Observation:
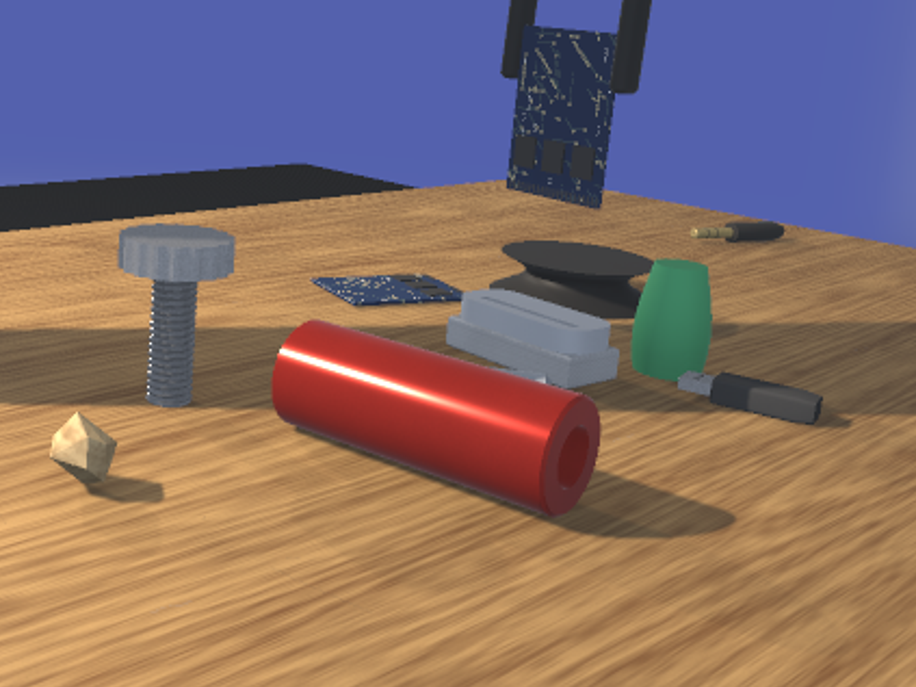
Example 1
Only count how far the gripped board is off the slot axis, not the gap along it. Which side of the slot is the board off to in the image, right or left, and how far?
Right, 3.9 mm
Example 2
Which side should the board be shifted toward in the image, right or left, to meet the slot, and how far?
Left, 3.9 mm
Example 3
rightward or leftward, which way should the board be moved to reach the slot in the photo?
leftward
